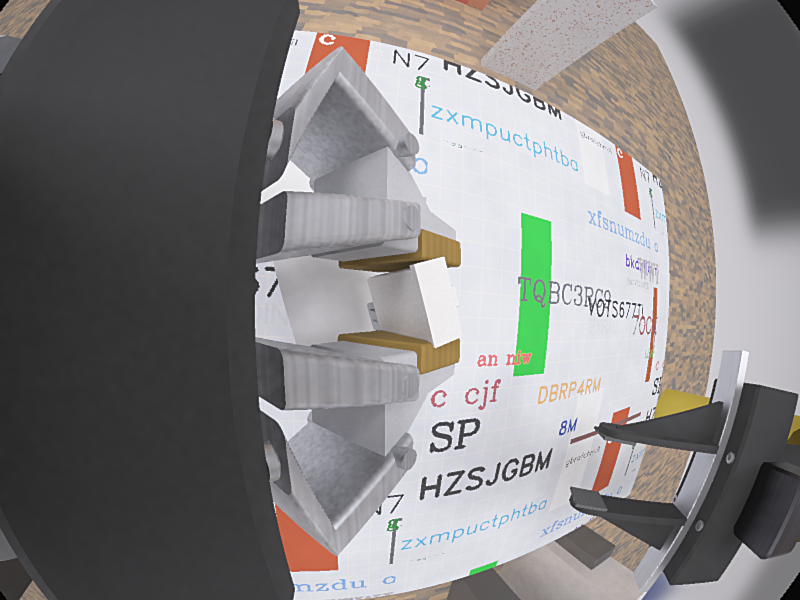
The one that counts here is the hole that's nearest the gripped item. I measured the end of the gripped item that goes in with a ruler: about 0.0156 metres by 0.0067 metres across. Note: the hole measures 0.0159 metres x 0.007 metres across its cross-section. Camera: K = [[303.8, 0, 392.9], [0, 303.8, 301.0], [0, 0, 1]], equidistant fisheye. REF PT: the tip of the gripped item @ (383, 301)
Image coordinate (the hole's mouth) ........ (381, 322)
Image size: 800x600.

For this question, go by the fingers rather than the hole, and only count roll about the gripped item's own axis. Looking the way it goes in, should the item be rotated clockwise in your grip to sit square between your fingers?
Yes

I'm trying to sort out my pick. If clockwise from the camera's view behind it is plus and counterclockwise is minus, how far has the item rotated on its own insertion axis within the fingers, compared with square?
-17°

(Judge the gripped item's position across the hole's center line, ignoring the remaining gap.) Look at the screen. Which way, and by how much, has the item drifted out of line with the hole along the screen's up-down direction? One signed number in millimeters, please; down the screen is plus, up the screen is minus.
-7.8 mm

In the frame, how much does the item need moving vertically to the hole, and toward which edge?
7.8 mm, toward the bottom edge

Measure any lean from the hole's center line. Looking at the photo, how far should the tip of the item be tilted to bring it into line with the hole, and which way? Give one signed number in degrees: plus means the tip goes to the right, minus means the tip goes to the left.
8°

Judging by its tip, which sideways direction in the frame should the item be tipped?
Right

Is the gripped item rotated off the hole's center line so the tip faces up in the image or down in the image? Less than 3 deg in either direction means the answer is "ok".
ok
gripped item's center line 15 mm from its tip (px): (407, 301)
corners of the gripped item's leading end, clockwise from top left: (366, 278), (387, 272), (400, 323), (380, 330)
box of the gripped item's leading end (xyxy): [366, 272, 400, 330]
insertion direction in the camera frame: [-0.29, -0.02, 0.96]
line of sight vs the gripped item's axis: 22 deg
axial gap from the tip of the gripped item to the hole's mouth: 0.0190 m
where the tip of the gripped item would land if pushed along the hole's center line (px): (369, 300)
